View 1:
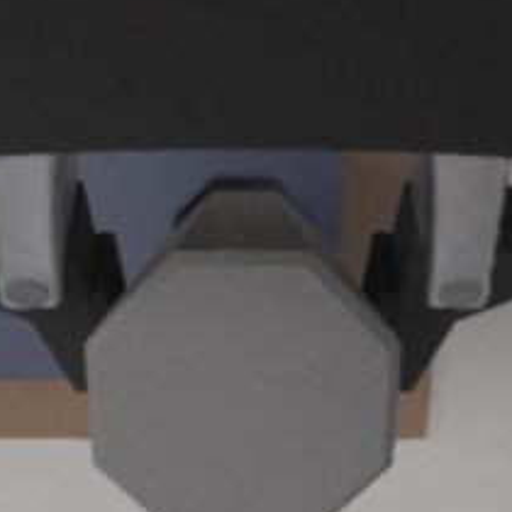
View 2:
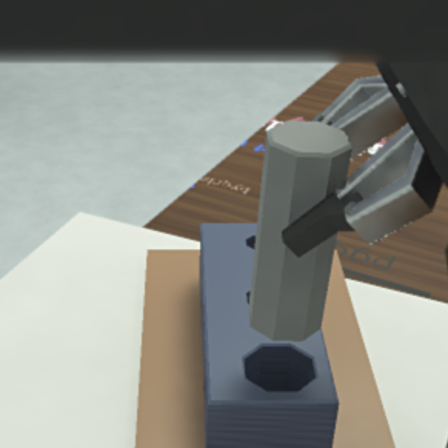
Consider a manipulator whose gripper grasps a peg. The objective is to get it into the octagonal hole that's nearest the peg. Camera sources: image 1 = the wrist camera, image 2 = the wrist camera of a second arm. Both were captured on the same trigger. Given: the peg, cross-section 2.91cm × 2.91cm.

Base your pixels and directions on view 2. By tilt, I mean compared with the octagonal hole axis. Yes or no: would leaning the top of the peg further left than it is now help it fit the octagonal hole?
yes
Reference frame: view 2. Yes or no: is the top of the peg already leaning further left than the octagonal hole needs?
no
